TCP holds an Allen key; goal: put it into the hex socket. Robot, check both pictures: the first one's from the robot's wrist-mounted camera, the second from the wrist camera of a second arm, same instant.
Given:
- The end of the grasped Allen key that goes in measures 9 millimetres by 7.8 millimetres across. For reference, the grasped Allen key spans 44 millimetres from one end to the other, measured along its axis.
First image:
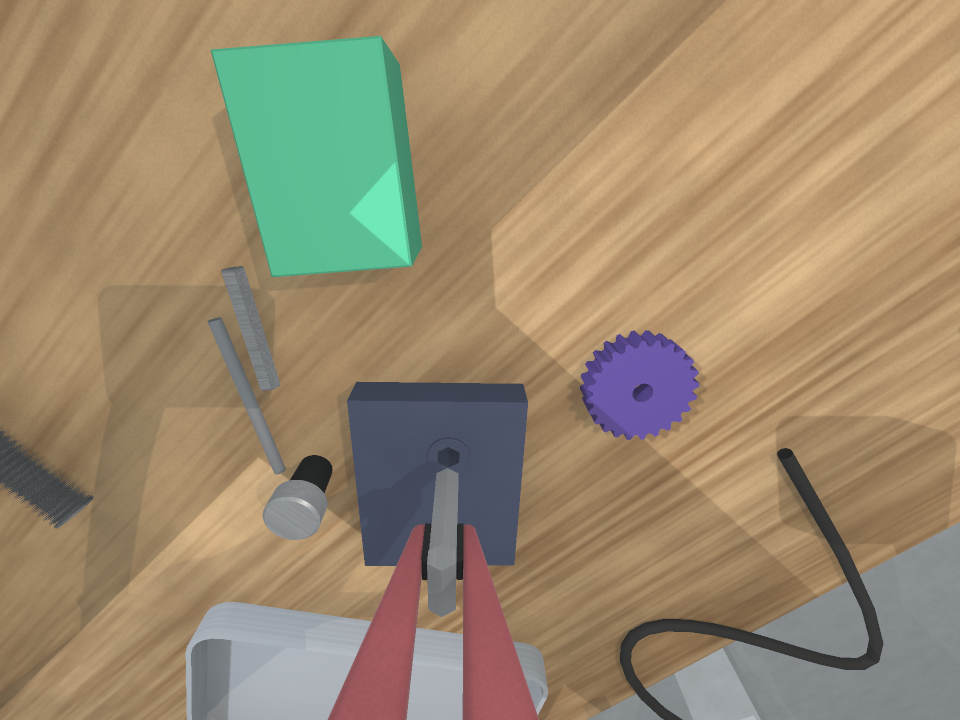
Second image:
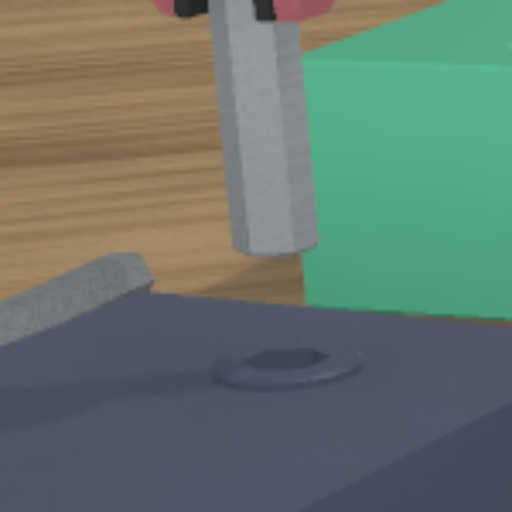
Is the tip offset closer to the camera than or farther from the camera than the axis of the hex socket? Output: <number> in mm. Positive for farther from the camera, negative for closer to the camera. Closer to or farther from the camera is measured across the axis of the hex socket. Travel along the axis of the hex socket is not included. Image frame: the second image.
-0.1
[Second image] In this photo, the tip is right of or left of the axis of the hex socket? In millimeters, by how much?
Right, 0.1 mm
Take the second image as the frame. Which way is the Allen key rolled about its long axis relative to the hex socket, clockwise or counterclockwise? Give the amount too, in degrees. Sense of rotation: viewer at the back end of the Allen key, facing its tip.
0 degrees
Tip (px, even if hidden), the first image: (447, 477)
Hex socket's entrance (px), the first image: (448, 457)
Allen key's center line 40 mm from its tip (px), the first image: (442, 571)
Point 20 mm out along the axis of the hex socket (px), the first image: (446, 493)
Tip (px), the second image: (276, 250)
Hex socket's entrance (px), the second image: (285, 359)
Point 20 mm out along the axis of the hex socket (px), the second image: (267, 172)
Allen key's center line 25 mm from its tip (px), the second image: (252, 7)
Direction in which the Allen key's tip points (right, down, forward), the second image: [0.03, 0.92, 0.38]
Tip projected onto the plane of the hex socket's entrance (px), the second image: (286, 359)
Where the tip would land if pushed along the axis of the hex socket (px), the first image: (448, 457)
